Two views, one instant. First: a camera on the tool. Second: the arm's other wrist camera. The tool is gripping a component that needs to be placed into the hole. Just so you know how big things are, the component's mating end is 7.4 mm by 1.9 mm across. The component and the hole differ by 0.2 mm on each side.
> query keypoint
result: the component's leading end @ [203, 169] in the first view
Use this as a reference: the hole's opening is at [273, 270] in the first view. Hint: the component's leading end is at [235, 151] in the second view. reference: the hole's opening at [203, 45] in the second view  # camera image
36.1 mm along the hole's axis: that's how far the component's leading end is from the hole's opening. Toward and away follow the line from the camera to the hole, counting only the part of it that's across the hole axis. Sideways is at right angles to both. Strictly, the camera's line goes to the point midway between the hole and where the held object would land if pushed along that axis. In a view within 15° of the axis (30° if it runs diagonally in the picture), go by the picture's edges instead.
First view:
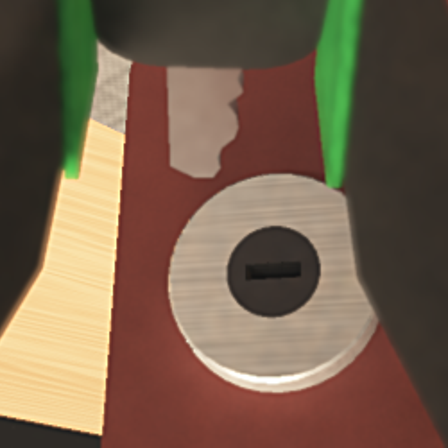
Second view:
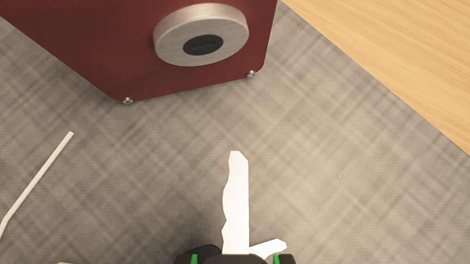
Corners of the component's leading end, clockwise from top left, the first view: [194, 160], [213, 161], [213, 177], [193, 176]
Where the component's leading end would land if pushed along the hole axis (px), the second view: [209, 40]
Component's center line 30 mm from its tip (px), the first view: [207, 42]
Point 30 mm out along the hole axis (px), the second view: [223, 134]
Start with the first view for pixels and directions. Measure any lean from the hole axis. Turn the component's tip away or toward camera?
toward
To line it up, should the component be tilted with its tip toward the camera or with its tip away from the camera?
Tilt it 9° with its tip toward the camera.
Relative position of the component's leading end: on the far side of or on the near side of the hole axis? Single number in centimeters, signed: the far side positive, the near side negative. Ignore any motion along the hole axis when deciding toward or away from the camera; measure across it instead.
-0.1
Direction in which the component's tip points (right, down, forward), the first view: [-0.02, 0.54, 0.84]
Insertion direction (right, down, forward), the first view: [0.20, 0.60, 0.78]
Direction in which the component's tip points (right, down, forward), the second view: [0.00, -0.96, 0.27]
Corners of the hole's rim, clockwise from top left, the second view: [190, 46], [214, 41], [215, 44], [191, 49]
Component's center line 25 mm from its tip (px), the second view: [235, 242]
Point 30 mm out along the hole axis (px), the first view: [233, 173]
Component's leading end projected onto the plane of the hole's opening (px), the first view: [257, 287]
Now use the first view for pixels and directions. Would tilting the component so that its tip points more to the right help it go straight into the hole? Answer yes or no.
yes
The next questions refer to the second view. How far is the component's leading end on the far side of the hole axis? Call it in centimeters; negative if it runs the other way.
-0.2
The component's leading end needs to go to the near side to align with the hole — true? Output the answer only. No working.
No
